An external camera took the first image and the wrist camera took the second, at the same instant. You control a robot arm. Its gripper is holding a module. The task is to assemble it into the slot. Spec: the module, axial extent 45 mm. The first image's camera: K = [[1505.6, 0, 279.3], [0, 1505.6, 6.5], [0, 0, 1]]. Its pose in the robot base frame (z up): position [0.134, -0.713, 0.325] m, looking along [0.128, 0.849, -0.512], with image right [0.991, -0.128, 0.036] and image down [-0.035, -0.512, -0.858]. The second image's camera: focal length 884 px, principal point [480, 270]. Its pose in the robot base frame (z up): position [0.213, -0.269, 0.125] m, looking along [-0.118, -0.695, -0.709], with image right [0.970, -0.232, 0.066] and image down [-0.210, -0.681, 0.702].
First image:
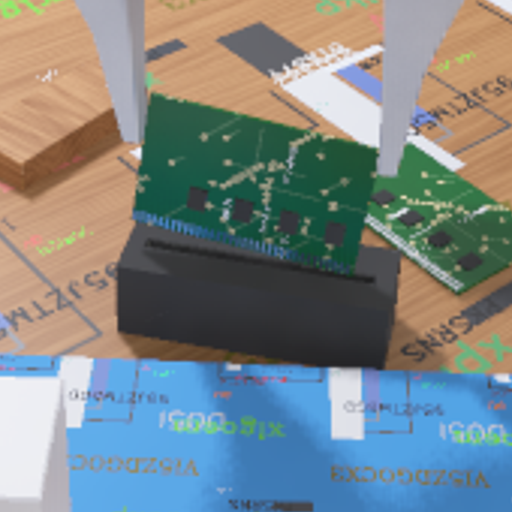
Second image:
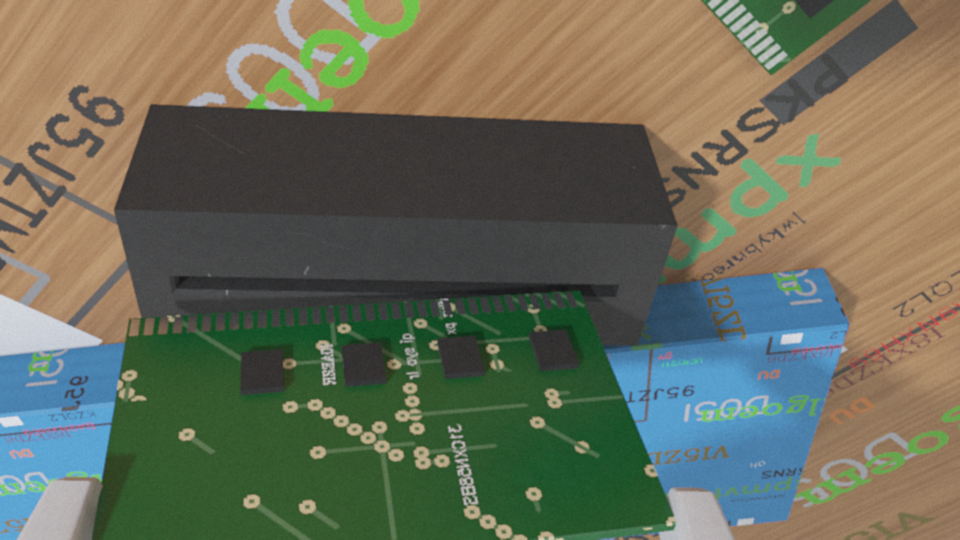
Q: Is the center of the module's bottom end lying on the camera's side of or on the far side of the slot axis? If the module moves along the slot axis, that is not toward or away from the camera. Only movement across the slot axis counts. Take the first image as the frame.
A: Far side
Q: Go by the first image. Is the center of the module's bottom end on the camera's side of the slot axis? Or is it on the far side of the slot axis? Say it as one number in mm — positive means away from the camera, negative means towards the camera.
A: 1
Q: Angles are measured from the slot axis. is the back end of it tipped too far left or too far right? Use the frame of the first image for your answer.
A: right
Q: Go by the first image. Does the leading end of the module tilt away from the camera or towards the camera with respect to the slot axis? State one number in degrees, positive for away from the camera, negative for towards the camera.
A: -4
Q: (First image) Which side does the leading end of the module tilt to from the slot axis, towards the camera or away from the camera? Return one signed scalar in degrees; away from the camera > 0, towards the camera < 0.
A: -4
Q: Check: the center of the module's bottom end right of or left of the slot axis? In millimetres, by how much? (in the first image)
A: Left, 6 mm
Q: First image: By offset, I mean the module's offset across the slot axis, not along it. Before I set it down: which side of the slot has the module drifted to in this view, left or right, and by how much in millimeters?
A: Left, 6 millimeters
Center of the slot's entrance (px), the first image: [259, 260]
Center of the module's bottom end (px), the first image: [241, 246]
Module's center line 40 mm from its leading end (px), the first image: [262, 134]
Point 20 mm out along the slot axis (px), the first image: [261, 208]
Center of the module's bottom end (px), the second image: [365, 307]
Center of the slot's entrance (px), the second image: [402, 289]
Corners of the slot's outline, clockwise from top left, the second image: [173, 278], [619, 287], [615, 299], [176, 291]
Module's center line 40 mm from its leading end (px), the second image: [394, 525]
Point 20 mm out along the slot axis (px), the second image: [403, 389]
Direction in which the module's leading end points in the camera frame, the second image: [-0.19, -0.63, 0.76]
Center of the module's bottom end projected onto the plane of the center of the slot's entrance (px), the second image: [366, 288]
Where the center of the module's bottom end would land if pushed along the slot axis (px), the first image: [241, 257]
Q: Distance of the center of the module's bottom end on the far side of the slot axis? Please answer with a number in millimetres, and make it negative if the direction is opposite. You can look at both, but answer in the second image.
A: 0
